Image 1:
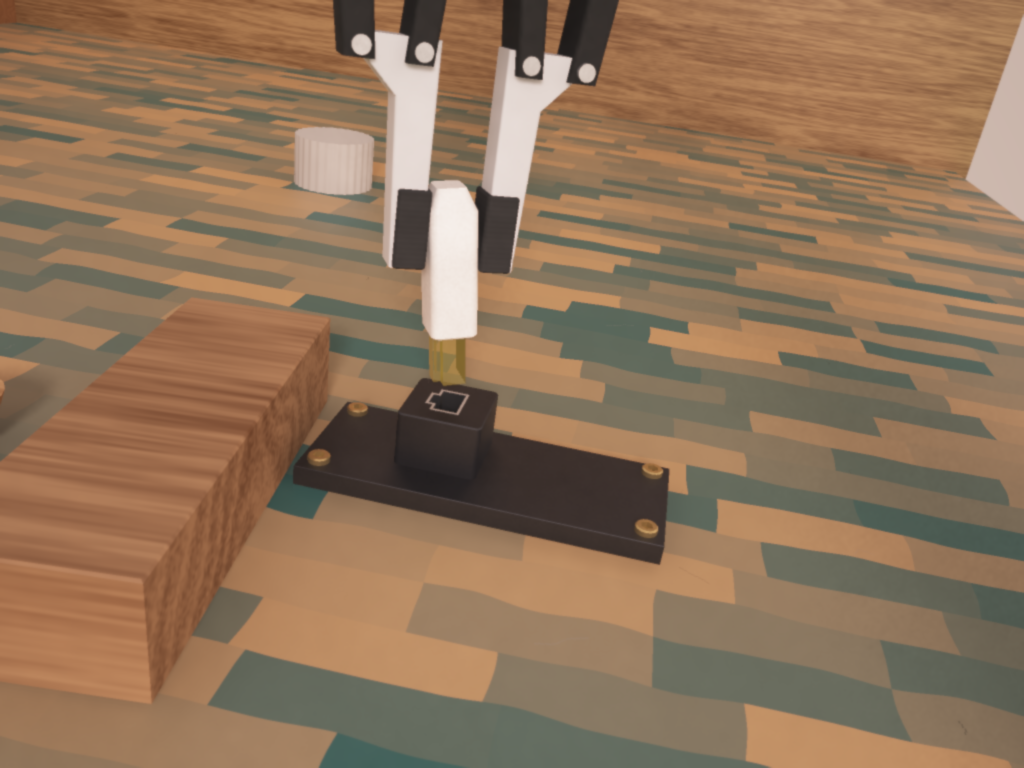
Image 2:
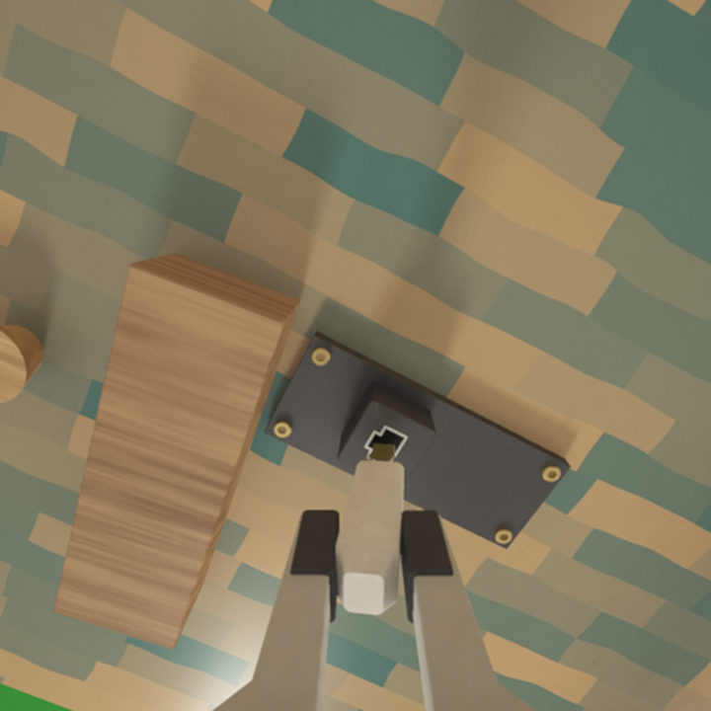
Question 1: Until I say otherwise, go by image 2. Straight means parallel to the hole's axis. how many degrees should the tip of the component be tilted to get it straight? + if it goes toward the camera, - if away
+3°
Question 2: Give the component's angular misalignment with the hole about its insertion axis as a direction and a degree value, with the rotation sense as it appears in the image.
anticlockwise 28 deg
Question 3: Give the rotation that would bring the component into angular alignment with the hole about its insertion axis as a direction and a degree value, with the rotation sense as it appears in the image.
clockwise 28 deg
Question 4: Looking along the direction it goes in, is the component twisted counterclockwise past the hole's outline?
Yes.
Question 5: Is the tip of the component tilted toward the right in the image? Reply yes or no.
yes
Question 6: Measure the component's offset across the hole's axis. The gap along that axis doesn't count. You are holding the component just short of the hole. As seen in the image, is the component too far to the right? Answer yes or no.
No
